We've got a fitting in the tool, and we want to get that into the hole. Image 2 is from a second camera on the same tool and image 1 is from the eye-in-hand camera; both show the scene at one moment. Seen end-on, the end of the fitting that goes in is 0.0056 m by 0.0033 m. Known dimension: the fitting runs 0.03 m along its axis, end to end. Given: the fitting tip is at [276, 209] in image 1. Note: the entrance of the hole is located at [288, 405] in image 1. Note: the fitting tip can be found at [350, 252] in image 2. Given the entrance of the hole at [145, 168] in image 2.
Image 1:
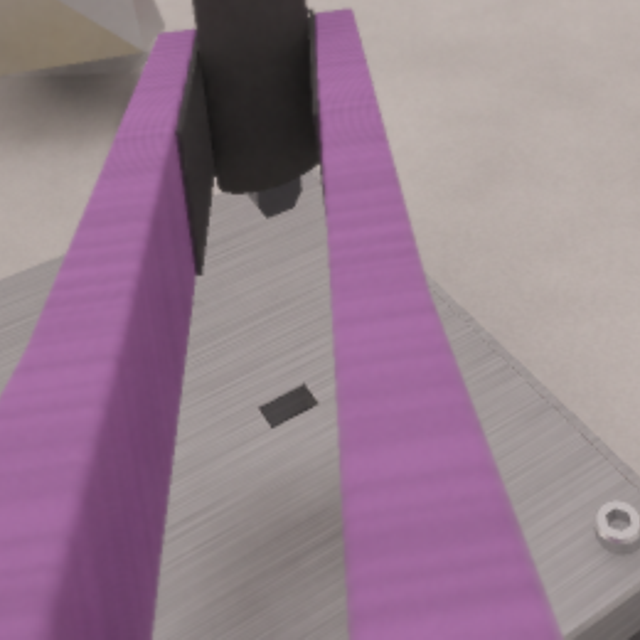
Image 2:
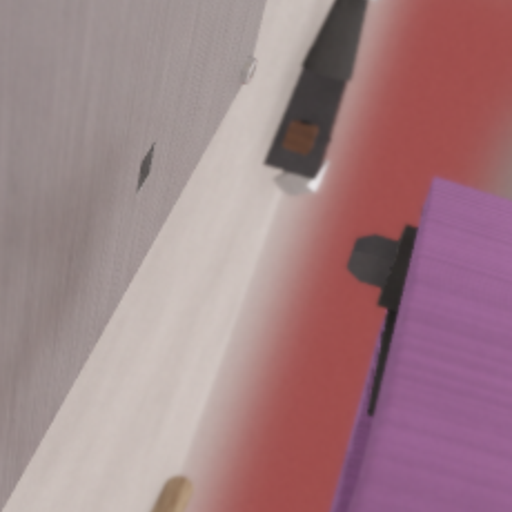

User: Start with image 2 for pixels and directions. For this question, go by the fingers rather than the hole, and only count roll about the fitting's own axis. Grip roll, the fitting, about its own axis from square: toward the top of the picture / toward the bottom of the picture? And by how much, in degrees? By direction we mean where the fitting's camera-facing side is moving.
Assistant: 25 degrees down
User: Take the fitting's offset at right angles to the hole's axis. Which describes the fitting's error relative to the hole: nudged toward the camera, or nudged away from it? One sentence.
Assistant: It's nudged toward the camera.
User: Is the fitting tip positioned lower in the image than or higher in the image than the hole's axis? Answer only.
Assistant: Lower
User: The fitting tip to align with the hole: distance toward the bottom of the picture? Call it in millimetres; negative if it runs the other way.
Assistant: -2.5
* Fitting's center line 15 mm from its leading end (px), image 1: [261, 91]
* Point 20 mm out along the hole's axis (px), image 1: [269, 258]
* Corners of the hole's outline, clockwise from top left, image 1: [258, 406], [304, 383], [319, 403], [271, 427]
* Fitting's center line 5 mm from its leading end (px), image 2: [388, 264]
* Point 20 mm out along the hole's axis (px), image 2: [300, 215]
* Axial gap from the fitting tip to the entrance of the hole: 27.5 mm
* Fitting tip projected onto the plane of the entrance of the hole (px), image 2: [135, 187]
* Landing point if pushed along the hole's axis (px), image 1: [303, 415]
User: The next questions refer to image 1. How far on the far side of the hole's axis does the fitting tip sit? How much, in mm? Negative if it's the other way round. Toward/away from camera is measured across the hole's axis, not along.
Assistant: -2.2
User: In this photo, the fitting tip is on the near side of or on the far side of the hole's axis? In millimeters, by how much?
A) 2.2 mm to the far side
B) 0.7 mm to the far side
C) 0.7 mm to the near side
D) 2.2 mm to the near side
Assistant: D
